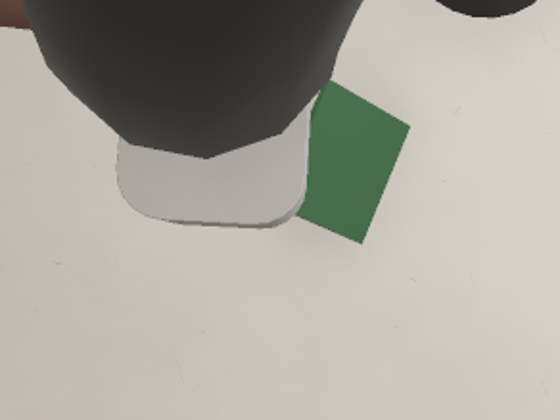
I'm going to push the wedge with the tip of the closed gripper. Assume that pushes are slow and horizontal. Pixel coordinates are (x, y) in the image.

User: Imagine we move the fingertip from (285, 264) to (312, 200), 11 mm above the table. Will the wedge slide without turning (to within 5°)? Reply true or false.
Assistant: true
